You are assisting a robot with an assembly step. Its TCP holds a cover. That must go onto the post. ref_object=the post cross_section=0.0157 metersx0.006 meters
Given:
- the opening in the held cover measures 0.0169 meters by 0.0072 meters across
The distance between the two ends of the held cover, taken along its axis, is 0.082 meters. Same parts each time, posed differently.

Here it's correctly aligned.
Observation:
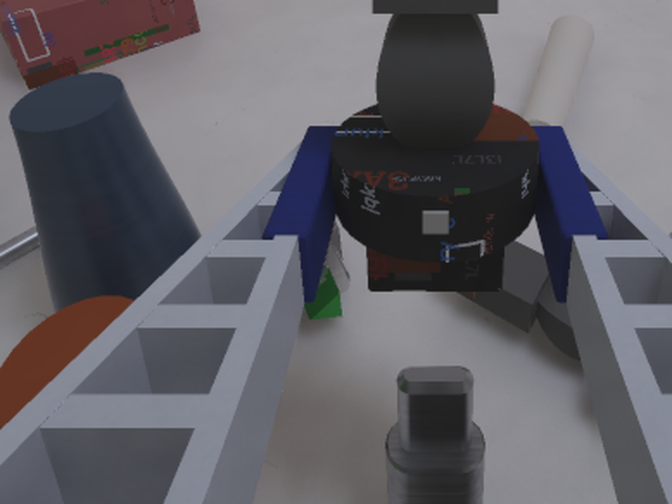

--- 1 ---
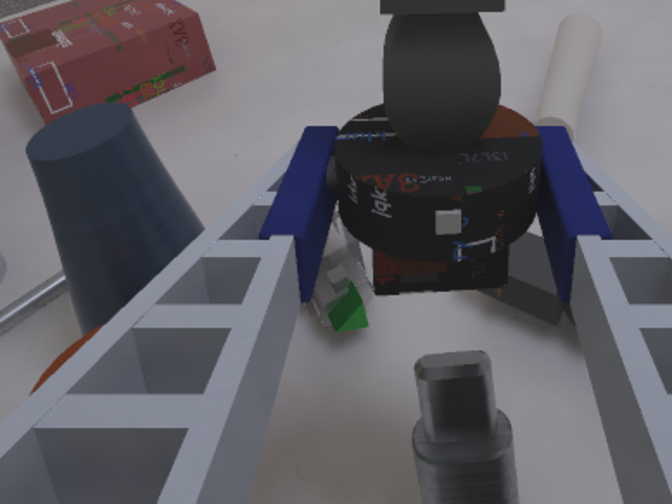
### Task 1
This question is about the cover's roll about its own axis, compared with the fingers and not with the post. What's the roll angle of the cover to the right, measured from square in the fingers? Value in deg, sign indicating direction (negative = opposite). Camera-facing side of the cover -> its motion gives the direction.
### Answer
4.9
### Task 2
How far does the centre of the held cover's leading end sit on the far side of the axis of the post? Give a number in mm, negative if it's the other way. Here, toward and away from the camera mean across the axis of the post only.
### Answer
-2.0
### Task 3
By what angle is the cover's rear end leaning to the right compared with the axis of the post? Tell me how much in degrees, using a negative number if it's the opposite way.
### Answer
6.2
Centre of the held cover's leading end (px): [438, 263]
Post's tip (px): [451, 359]

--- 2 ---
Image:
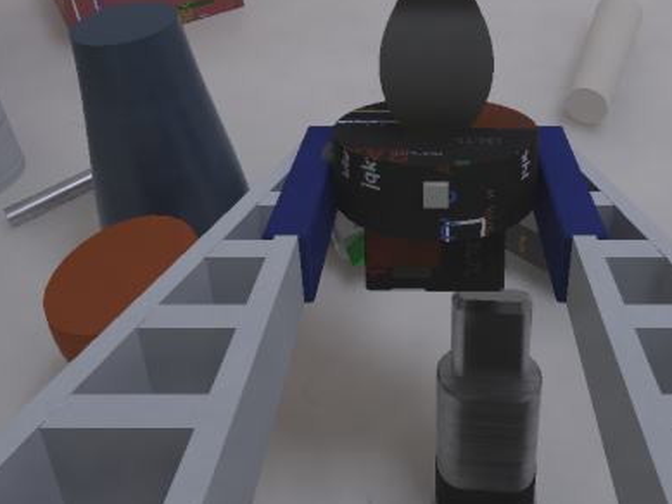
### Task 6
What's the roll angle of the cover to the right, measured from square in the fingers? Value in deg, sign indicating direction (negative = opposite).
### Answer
0.0
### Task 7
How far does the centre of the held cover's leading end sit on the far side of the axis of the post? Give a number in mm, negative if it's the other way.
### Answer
-4.4
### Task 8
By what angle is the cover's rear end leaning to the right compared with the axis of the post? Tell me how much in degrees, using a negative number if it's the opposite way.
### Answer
-0.2
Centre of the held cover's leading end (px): [434, 266]
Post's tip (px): [492, 294]

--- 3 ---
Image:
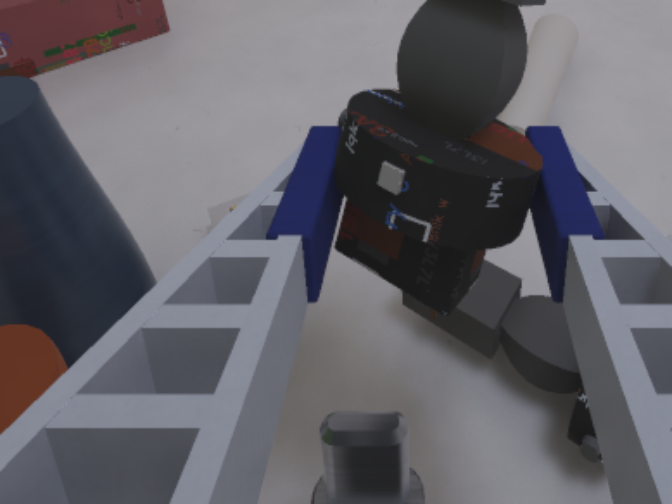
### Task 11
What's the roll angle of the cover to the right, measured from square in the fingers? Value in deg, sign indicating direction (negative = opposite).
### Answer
-27.2
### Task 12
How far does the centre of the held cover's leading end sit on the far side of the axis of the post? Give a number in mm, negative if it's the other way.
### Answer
9.2
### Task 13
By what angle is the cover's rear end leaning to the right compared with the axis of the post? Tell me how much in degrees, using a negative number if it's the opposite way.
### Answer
15.7
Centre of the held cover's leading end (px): [406, 264]
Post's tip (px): [363, 421]

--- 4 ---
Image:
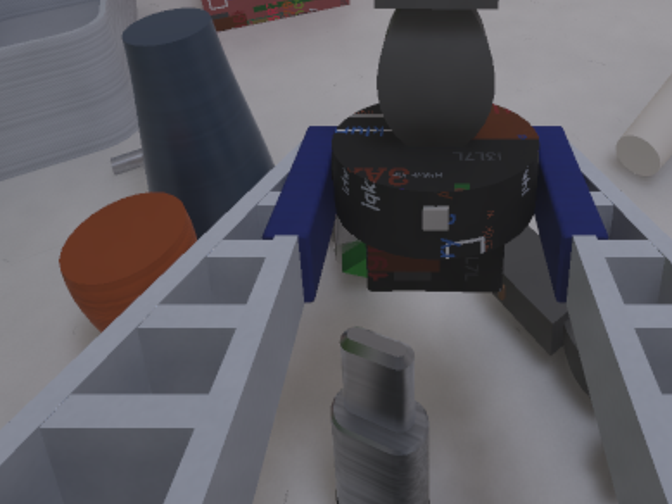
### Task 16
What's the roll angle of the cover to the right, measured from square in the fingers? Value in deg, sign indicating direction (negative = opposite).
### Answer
0.0
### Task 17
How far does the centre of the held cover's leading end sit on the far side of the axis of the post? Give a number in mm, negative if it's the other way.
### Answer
-0.9
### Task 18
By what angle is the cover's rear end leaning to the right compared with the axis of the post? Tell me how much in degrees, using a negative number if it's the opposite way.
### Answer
0.2
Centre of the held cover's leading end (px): [434, 263]
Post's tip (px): [376, 341]
